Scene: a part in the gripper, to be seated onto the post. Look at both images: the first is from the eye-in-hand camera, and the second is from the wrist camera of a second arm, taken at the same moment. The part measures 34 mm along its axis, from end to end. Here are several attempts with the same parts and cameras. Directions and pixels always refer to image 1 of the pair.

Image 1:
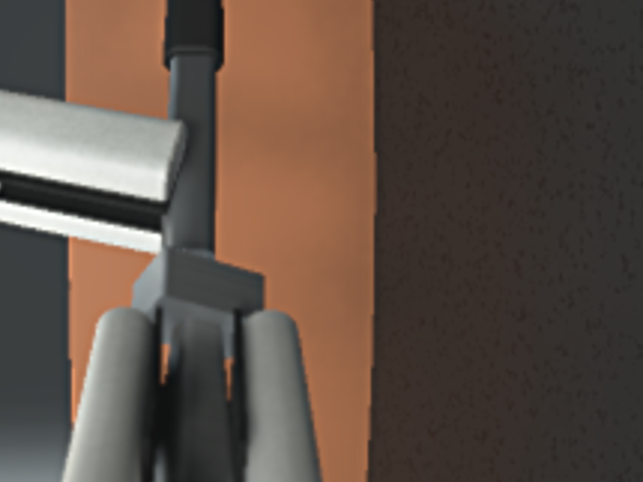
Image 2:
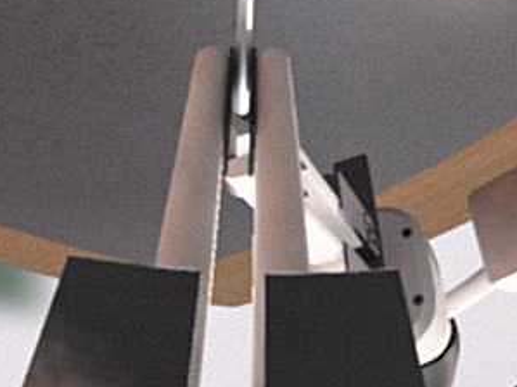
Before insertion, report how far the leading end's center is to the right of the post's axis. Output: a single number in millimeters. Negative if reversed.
2
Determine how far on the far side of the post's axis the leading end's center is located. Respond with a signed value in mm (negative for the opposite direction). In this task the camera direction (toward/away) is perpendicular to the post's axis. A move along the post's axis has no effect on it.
-1
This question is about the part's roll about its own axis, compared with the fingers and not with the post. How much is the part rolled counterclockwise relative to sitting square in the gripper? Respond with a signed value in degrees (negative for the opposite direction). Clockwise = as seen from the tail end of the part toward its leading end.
-25.5
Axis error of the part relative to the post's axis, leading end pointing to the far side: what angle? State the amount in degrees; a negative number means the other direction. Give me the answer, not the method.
0.0
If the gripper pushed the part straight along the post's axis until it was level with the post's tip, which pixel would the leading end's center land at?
[198, 252]
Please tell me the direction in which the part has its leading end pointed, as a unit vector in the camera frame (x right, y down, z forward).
[0.05, -0.72, 0.69]

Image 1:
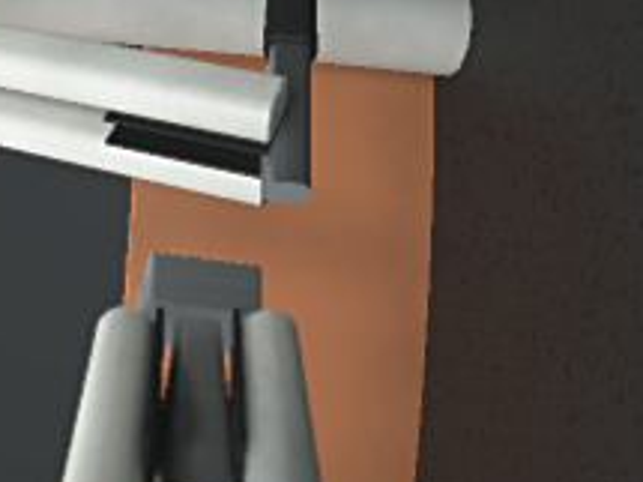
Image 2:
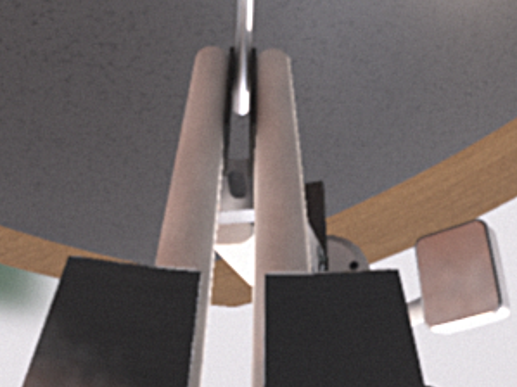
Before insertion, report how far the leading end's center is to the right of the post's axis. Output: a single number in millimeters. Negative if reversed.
-12
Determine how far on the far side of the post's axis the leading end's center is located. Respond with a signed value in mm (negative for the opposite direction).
0
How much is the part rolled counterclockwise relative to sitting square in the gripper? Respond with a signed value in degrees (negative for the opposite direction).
-11.4
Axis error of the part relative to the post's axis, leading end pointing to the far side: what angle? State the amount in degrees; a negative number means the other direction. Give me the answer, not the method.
-9.5
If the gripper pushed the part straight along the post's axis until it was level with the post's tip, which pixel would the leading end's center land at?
[211, 187]
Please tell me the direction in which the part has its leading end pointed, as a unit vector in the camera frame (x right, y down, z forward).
[0.05, -0.72, 0.69]

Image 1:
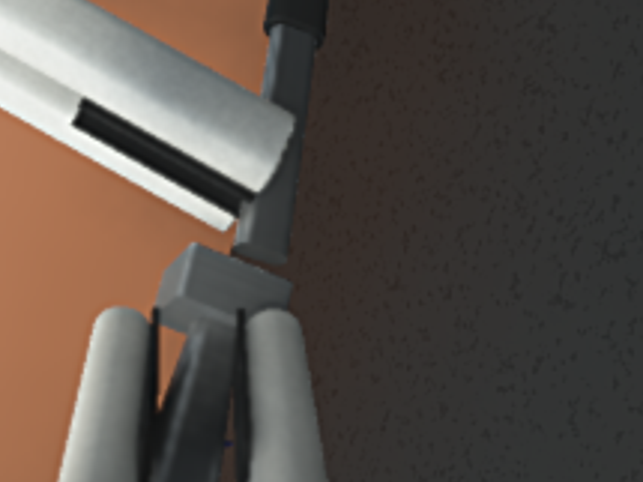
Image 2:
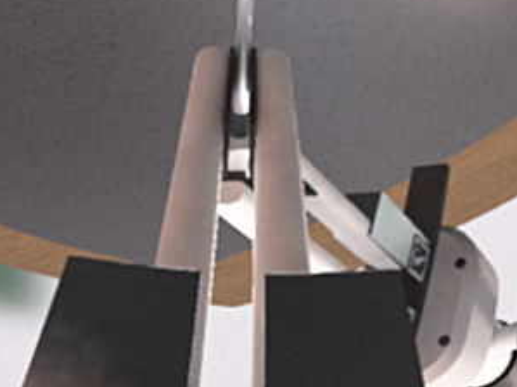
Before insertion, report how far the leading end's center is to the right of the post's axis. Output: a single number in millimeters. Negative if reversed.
-4
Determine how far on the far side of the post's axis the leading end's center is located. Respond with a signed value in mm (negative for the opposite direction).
-1
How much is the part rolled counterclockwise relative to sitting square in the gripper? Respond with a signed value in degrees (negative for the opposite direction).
-22.9
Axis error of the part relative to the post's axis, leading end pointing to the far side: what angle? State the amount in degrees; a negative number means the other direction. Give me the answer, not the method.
0.8
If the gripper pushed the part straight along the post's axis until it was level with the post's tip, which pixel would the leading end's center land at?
[233, 246]
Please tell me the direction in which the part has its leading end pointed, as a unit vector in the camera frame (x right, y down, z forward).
[0.25, -0.78, 0.57]
